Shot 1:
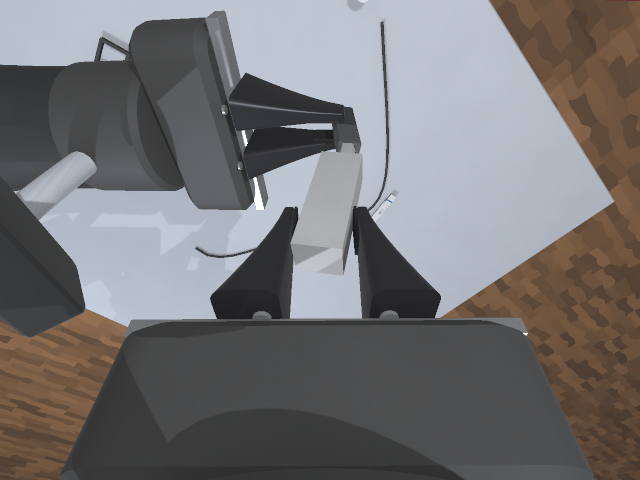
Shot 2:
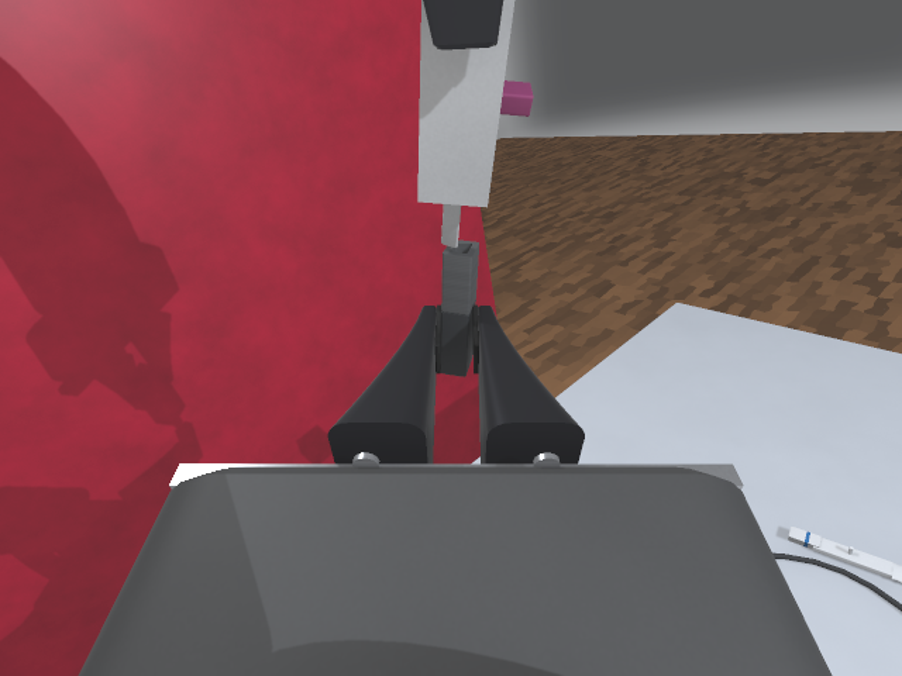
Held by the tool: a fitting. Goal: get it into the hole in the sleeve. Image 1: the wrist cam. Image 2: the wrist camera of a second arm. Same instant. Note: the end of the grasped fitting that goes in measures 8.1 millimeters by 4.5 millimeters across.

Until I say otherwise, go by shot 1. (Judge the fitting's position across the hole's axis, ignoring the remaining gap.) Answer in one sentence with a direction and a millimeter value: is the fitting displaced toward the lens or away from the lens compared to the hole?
It is displaced 3.4 mm toward the lens.

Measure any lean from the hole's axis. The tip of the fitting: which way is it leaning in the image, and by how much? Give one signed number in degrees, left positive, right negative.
-15°

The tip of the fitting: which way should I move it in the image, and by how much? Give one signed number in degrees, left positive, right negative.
15°

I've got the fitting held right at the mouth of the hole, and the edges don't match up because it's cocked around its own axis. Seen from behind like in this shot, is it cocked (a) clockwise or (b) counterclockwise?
b

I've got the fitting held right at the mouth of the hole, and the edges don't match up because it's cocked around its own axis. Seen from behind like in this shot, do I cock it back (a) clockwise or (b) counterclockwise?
a

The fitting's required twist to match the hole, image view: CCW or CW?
CW
